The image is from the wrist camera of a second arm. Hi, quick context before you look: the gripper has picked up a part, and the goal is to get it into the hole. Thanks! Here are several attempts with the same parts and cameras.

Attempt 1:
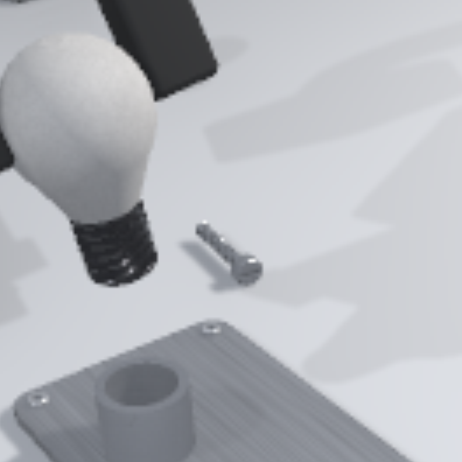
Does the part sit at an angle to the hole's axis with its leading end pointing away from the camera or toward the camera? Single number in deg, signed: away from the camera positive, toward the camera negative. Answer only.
+3
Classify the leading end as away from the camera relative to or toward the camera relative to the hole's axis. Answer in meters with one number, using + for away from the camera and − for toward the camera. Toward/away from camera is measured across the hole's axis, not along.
+0.0049
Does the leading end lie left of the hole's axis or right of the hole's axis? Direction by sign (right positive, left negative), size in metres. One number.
-0.0003
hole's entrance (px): (141, 384)
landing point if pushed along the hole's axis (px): (138, 370)

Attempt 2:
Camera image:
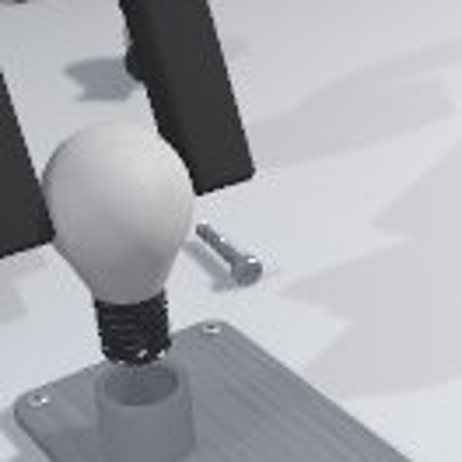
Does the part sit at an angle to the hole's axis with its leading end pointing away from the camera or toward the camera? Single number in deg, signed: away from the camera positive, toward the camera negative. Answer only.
0
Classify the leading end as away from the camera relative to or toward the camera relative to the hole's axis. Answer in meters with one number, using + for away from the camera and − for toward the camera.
0.0000
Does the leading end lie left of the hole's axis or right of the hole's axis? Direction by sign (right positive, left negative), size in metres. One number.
0.0000
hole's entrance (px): (141, 384)
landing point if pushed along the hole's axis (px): (141, 384)

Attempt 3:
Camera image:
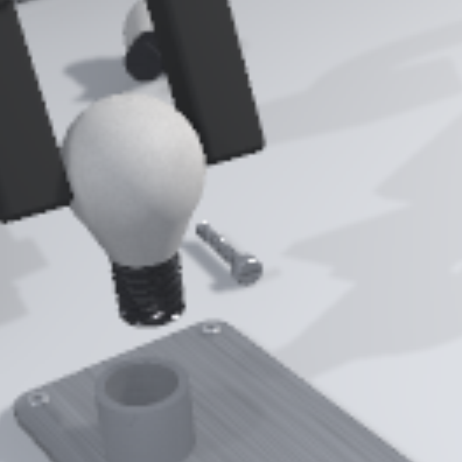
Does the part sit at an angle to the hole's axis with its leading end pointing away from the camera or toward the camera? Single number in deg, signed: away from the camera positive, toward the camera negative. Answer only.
-1
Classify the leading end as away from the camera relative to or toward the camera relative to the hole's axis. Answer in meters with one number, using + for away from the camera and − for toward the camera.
+0.0131
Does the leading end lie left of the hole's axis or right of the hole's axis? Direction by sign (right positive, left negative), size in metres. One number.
+0.0040
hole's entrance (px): (141, 384)
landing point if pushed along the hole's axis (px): (156, 346)

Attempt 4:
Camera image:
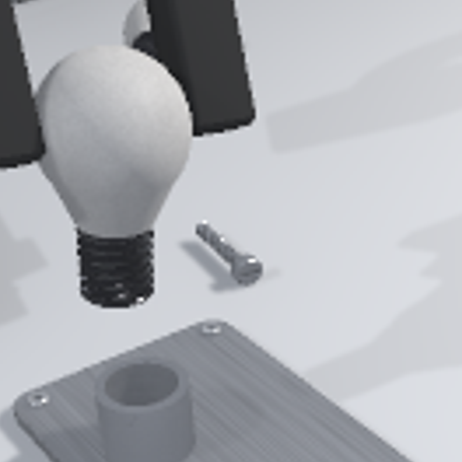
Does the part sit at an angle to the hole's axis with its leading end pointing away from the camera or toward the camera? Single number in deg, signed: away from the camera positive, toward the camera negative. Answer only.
-3
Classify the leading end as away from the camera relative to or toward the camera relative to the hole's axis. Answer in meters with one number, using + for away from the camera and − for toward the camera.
-0.0012
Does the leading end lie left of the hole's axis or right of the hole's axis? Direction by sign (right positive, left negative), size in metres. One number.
-0.0022
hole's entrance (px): (141, 384)
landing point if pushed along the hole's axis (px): (131, 388)

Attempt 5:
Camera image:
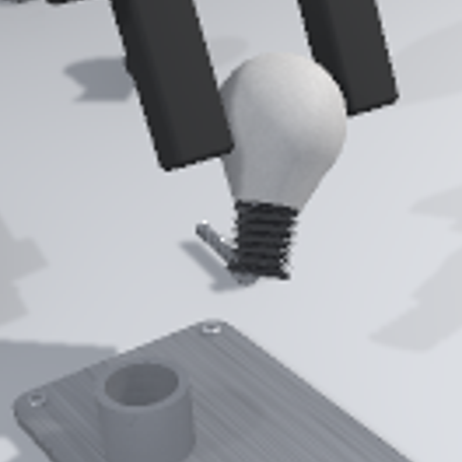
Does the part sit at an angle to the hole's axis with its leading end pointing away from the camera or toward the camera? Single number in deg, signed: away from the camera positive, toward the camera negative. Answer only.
-31
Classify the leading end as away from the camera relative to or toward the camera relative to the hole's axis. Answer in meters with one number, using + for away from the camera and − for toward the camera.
+0.0167
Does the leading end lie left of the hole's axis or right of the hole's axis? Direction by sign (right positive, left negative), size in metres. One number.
+0.0253
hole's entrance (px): (141, 384)
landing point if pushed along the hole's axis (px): (260, 328)

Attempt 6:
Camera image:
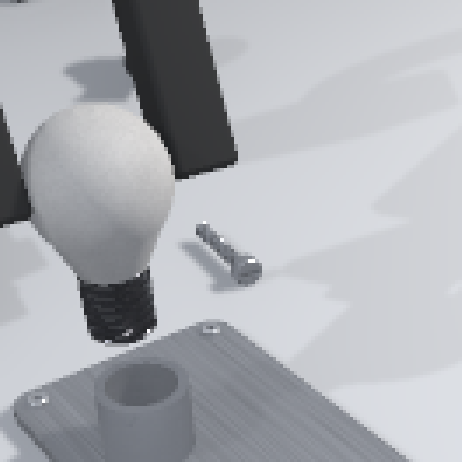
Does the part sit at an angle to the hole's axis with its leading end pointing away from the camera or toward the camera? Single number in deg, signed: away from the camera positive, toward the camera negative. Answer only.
+2
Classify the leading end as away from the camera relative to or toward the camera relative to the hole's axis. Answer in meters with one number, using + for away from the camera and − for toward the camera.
+0.0040
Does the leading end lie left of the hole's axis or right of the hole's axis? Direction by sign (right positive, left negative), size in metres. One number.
-0.0020
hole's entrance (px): (141, 384)
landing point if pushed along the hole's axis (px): (129, 374)

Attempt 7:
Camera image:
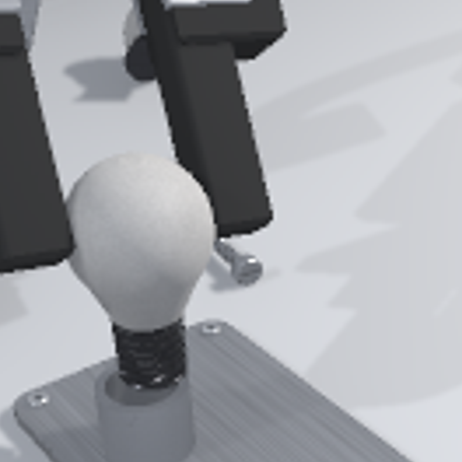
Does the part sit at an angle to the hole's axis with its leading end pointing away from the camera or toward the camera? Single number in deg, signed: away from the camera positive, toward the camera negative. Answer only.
0
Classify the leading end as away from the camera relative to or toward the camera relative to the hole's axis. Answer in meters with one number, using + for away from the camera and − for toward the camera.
-0.0012
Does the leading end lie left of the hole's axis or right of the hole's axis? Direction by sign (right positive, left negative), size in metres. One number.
+0.0026
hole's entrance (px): (141, 384)
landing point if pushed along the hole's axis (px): (155, 385)

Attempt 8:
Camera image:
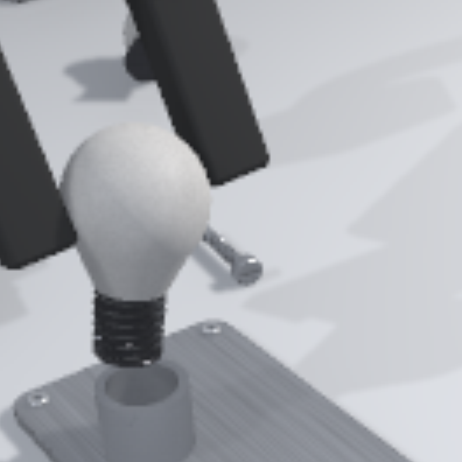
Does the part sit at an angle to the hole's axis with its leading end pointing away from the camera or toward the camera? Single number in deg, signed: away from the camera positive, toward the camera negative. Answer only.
-6
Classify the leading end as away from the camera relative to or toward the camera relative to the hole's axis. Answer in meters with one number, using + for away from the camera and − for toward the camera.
+0.0004
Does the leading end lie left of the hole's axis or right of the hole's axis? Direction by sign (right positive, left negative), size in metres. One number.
-0.0019
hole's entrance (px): (141, 384)
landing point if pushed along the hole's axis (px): (131, 384)
